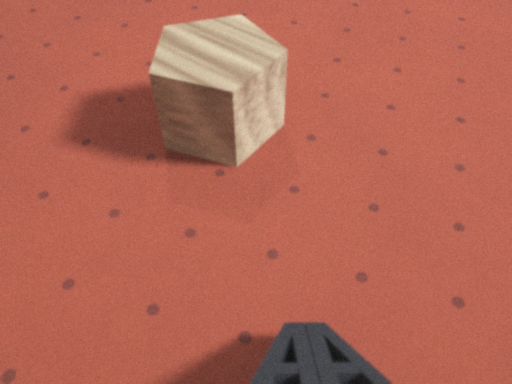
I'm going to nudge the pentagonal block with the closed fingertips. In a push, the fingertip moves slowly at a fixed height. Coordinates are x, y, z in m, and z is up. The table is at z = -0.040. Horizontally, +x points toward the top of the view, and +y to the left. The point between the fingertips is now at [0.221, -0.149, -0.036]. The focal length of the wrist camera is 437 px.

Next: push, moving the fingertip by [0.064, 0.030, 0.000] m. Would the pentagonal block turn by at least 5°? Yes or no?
Yes
